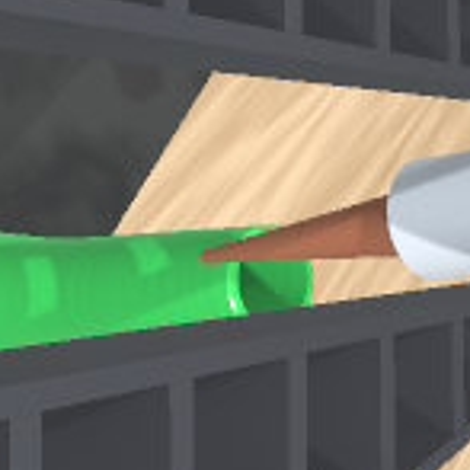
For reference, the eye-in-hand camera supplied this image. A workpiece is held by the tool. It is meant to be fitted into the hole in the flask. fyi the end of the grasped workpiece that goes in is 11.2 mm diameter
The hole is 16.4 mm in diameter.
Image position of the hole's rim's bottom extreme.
(275, 325)

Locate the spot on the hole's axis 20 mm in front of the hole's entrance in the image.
(368, 274)

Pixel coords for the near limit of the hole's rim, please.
(237, 282)

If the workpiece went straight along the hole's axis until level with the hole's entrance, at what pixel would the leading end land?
(198, 257)

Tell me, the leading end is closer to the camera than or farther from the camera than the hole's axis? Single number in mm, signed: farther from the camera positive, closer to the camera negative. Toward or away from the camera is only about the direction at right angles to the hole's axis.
-16

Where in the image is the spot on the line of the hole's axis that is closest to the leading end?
(280, 279)

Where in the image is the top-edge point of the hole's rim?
(272, 234)

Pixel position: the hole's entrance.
(274, 279)

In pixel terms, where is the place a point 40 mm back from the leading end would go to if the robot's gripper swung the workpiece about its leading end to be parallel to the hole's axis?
(412, 243)

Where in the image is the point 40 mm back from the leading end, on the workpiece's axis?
(411, 222)

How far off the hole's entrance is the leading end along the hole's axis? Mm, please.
1 mm

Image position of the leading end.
(205, 256)

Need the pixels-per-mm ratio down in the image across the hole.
5.5

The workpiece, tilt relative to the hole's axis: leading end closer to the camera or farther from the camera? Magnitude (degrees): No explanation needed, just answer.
0 degrees

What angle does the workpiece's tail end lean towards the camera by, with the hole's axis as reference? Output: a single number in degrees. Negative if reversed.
0

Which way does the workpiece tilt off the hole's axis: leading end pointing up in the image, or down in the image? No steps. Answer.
down

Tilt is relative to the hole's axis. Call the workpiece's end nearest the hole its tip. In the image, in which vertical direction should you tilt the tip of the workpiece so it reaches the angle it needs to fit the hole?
Up

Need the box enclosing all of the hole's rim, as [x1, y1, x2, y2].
[237, 234, 308, 325]
